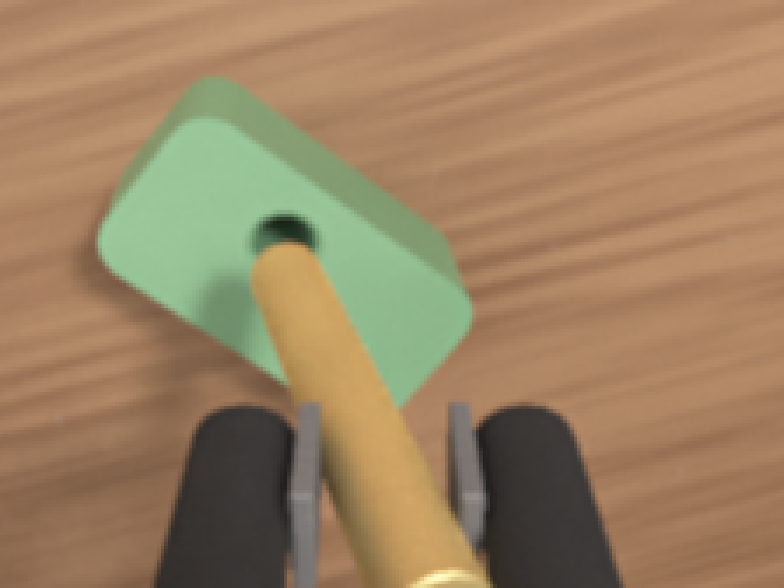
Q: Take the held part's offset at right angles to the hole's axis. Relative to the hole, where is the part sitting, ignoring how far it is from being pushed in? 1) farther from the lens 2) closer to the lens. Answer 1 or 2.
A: 2

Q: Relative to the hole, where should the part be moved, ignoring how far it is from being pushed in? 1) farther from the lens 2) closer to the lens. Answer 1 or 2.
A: 1

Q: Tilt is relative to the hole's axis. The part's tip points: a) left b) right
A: a

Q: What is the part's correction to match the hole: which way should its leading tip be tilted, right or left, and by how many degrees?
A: Right, 10 degrees
